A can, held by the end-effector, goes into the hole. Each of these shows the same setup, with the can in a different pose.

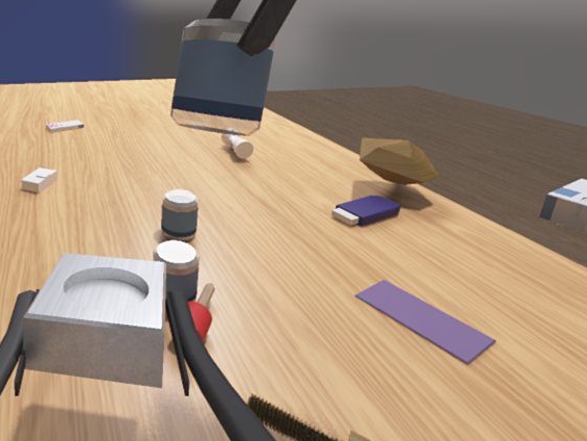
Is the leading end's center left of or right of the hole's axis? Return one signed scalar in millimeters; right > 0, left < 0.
28
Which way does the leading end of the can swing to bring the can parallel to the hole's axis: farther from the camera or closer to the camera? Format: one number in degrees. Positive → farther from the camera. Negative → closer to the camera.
2.2
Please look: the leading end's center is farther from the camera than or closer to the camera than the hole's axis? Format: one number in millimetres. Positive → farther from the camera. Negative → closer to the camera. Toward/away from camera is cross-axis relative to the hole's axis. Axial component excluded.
-11
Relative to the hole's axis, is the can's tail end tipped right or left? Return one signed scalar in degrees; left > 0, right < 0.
-6.5
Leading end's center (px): (212, 129)

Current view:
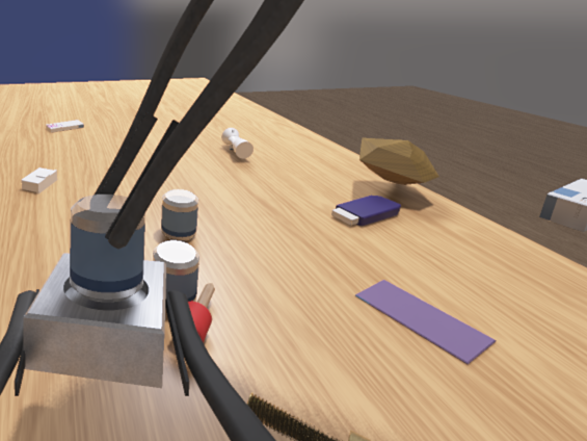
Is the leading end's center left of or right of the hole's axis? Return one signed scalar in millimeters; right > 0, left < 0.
0
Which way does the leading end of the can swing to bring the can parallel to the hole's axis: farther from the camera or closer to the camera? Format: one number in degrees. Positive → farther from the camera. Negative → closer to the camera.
0.0
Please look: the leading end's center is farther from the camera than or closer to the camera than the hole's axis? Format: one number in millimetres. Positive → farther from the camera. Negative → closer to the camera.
0
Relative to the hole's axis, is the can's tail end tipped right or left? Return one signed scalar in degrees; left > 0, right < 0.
0.0
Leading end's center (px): (106, 286)

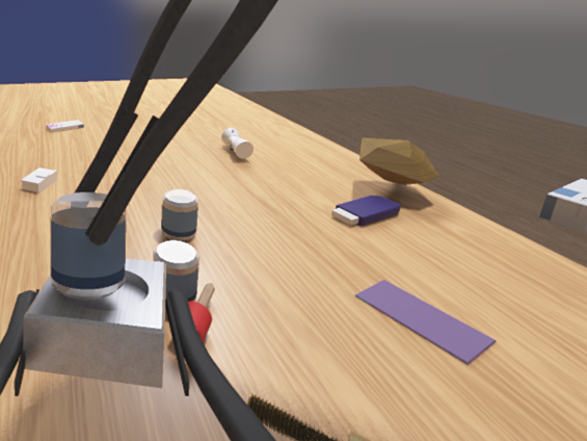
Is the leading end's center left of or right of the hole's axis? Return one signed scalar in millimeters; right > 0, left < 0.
-6
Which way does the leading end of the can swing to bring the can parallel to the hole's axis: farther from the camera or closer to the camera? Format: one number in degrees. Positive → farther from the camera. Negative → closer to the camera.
2.4
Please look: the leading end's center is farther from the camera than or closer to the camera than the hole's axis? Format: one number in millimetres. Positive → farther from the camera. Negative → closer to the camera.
-1
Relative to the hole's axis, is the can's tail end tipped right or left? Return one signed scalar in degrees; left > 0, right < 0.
0.6
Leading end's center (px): (87, 284)

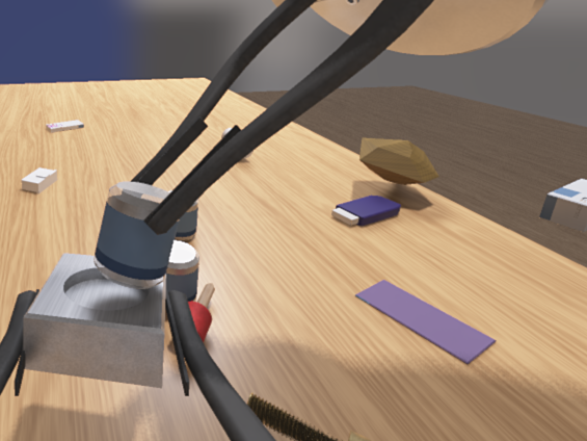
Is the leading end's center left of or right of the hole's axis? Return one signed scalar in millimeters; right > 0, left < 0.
6
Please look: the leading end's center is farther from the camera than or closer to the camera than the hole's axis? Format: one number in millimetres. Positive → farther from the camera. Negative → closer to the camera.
1
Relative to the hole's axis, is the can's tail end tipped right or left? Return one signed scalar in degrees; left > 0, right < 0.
-11.0
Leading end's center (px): (127, 272)

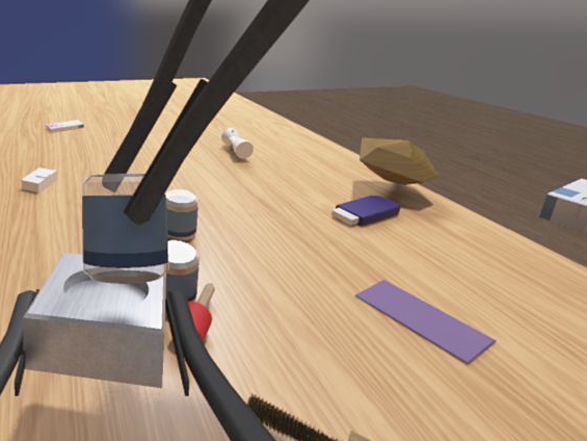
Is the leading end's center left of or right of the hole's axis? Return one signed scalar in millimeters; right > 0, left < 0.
6
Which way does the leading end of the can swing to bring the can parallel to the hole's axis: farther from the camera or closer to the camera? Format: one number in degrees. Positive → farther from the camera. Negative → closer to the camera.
16.0
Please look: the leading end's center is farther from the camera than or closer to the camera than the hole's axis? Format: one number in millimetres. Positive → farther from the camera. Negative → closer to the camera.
-17
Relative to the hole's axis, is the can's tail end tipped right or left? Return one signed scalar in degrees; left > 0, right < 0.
2.9
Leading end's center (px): (125, 276)

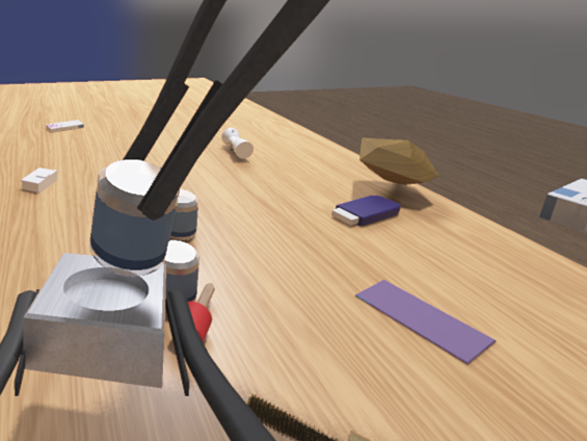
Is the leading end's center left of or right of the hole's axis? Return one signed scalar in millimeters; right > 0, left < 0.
6
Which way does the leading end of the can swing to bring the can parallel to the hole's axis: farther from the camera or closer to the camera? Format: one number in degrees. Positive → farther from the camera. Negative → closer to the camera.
-16.0
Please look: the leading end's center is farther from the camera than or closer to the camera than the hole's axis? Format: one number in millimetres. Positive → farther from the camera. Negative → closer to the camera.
-3
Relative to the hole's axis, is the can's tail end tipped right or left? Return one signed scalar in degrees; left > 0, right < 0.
-5.9
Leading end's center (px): (126, 253)
